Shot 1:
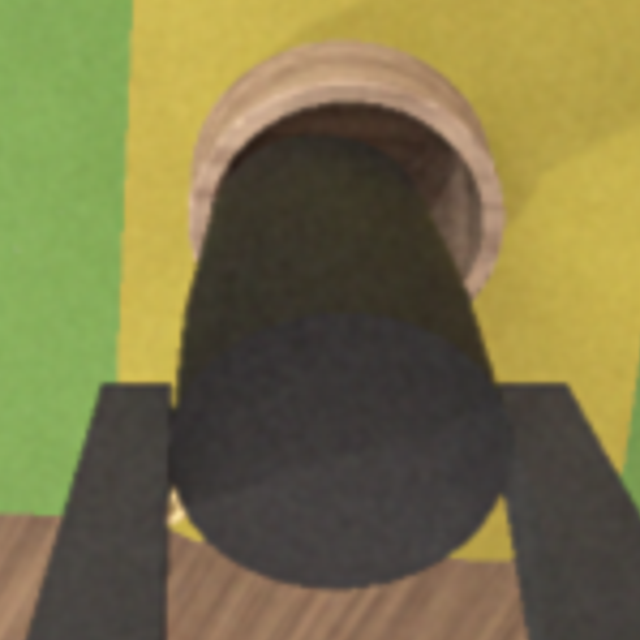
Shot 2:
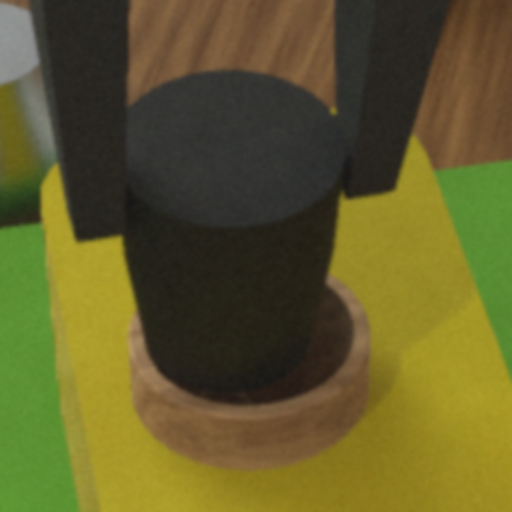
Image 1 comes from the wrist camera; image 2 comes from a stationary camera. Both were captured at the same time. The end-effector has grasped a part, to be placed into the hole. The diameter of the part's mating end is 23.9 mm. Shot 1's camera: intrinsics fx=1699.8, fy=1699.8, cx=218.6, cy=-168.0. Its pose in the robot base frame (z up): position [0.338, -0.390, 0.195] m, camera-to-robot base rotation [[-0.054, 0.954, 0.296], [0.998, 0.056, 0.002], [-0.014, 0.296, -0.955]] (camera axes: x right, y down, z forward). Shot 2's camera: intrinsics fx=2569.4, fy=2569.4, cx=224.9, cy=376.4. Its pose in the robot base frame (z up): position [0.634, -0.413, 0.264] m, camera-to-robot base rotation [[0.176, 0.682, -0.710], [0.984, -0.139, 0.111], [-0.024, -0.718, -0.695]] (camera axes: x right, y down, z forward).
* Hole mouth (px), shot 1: (346, 225)
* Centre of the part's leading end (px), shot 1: (318, 230)
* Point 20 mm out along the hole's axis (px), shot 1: (360, 356)
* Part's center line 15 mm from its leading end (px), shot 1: (328, 336)
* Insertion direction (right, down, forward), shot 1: [0.01, -0.30, 0.96]
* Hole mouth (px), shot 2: (249, 331)
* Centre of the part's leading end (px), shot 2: (227, 330)
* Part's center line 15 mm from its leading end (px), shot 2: (228, 238)
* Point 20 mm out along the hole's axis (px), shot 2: (246, 200)
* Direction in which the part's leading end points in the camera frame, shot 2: [0.00, 0.68, 0.74]
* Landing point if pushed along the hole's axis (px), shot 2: (227, 335)
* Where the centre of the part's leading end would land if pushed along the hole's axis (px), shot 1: (317, 225)
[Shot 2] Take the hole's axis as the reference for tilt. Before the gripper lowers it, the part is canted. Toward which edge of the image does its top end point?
Right
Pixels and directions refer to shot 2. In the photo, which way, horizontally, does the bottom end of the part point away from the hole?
Left
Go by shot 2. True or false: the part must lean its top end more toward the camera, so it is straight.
False
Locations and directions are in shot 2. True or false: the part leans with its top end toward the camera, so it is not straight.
True
